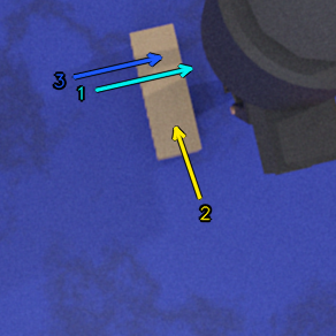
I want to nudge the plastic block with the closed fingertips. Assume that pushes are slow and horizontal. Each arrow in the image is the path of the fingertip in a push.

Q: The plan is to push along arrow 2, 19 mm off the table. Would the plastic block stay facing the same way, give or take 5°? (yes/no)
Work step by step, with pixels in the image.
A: The push goes from (199, 197) to (176, 128).
In the image, it goes mostly up.
The center of mass is at (164, 94).
The push's line passes through the center of mass.
Pushing up, through the center of mass, slides it with almost no turn.
Answer: yes
